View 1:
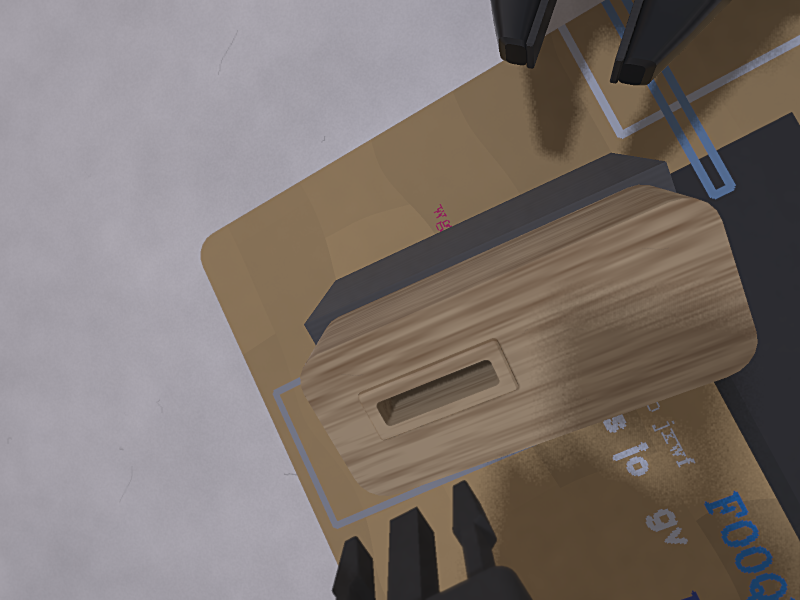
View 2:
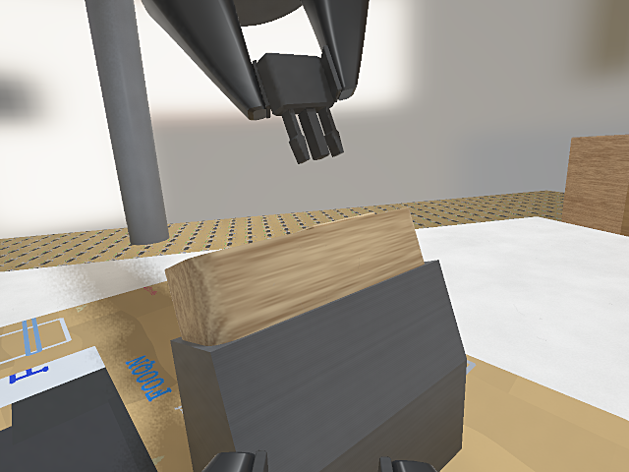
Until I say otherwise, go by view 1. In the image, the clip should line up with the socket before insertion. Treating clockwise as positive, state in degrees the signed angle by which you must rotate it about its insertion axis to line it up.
+4.4°
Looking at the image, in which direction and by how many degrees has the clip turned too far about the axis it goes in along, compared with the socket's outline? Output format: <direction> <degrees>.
counterclockwise 4.4
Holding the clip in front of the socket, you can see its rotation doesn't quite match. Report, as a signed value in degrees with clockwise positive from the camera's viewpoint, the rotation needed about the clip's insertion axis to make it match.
+4.4 degrees
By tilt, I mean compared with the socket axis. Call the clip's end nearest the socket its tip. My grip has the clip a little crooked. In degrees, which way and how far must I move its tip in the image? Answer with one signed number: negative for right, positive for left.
-4.4°
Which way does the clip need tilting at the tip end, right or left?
Right
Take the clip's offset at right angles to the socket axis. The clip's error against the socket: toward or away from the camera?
Away
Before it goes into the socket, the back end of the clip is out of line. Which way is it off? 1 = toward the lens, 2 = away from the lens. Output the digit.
1
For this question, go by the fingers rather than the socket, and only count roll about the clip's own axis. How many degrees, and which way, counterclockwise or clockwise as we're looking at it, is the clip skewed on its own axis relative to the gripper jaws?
31.2 degrees counterclockwise
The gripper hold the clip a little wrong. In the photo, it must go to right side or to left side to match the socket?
Right side
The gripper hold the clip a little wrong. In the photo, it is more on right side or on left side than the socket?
Left side
